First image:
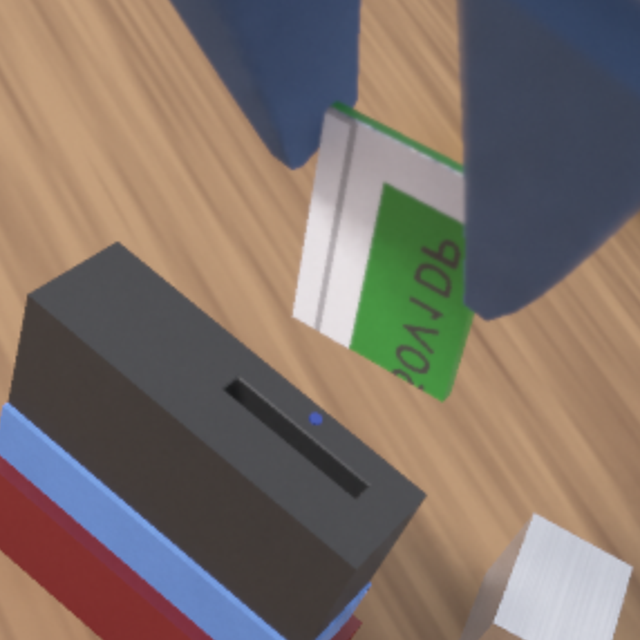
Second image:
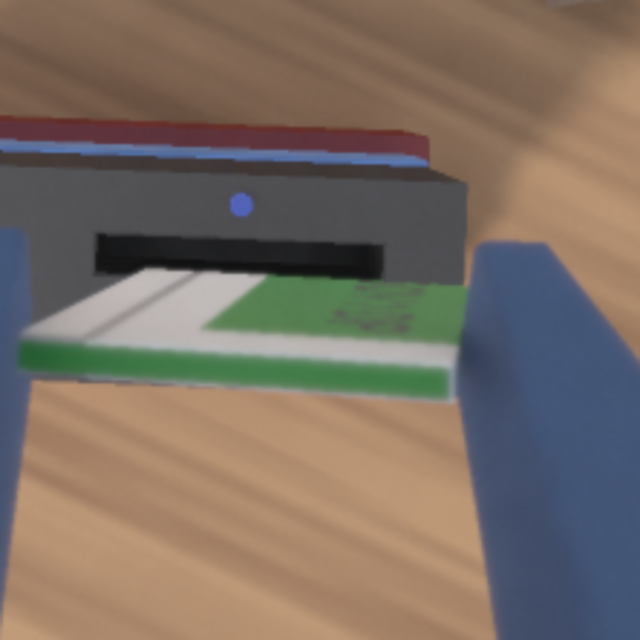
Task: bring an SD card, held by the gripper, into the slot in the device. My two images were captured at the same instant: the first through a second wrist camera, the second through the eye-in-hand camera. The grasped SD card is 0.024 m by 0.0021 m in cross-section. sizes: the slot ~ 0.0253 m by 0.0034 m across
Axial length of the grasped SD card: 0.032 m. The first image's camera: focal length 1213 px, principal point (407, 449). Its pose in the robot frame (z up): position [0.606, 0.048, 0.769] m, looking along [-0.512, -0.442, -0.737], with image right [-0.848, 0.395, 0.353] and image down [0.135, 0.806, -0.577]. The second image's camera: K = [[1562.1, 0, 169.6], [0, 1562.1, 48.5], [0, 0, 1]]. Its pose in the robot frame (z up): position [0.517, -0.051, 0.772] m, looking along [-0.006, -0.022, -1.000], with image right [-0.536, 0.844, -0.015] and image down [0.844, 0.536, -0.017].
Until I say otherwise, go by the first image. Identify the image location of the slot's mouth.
(296, 436)
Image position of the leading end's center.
(370, 355)
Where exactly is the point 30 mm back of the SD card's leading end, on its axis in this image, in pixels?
(414, 161)
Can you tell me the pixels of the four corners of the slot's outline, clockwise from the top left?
(223, 388), (238, 377), (369, 484), (355, 497)
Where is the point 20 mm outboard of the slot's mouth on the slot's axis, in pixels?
(338, 349)
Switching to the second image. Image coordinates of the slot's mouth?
(239, 259)
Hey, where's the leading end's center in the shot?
(305, 291)
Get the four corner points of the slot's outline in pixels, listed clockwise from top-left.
(96, 234), (384, 245), (382, 284), (94, 273)
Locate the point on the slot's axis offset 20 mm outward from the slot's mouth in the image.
(247, 290)
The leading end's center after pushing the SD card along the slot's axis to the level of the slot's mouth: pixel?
(286, 256)
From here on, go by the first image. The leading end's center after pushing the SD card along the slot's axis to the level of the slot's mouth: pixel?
(319, 453)
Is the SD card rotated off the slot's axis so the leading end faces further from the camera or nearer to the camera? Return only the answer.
Nearer
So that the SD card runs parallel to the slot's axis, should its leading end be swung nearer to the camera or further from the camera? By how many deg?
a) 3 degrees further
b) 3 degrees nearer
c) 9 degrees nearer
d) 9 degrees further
a
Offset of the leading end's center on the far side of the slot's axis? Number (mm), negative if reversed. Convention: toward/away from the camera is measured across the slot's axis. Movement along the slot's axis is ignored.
-1
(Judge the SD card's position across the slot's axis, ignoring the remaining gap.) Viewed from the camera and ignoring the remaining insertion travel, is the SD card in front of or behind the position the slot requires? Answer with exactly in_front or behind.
in_front
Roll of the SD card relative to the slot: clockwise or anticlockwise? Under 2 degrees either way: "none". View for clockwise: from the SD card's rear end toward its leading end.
none
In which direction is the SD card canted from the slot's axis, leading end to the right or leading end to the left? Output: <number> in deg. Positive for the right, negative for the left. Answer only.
11
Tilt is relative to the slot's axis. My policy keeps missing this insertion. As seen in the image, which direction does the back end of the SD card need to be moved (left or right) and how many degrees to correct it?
Right, 11 degrees
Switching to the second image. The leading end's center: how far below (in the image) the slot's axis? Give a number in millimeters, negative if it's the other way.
0
